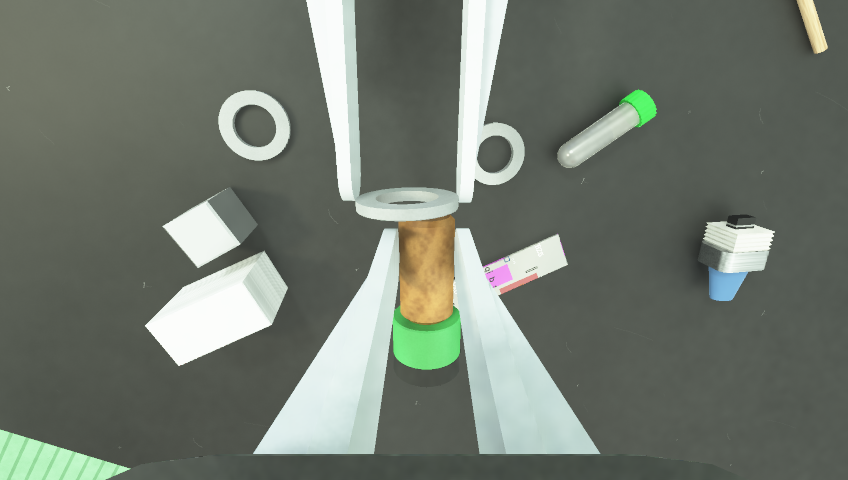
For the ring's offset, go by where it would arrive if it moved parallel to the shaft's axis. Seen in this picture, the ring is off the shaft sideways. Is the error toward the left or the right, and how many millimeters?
Toward the left, 7.5 mm

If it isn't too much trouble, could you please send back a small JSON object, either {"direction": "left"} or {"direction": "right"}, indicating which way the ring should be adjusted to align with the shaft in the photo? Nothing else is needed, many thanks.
{"direction": "right"}

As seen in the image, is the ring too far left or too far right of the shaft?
Too far left

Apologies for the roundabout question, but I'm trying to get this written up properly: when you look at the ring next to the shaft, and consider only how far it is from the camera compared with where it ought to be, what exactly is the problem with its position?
It's too close to the camera

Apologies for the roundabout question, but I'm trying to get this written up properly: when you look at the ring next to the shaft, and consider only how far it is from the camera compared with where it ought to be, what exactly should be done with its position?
Move it farther from the camera
